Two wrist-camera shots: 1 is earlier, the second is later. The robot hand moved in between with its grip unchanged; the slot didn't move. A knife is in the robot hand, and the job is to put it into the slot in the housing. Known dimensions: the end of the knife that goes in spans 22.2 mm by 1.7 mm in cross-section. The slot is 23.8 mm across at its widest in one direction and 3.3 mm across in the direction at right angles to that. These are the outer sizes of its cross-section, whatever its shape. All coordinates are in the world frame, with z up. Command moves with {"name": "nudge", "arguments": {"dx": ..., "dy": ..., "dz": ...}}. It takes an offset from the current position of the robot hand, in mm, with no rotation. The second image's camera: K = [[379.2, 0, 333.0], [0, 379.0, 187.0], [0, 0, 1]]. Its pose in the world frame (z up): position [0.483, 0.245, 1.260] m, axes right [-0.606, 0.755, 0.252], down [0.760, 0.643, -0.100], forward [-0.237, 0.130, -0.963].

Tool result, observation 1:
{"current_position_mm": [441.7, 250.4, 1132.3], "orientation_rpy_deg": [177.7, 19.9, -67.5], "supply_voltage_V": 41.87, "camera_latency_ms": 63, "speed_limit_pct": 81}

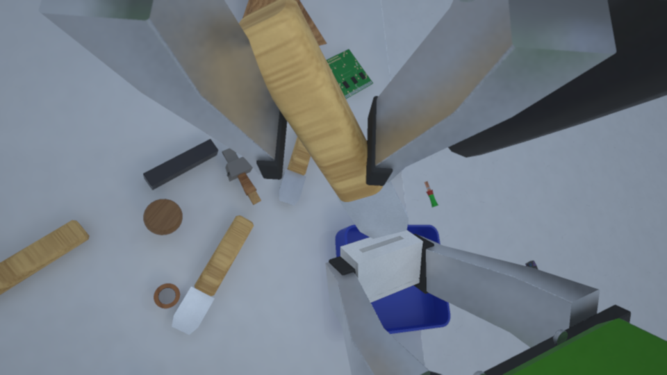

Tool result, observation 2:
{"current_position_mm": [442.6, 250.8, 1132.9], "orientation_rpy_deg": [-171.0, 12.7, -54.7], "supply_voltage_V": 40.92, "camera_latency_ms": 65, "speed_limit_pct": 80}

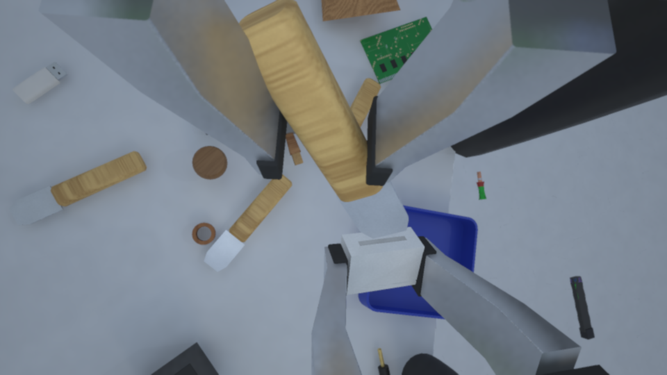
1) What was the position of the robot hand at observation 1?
[441.7, 250.4, 1132.3]
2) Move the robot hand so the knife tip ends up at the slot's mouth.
{"name": "nudge", "arguments": {"dx": 2.4, "dy": 2.4, "dz": -9.1}}
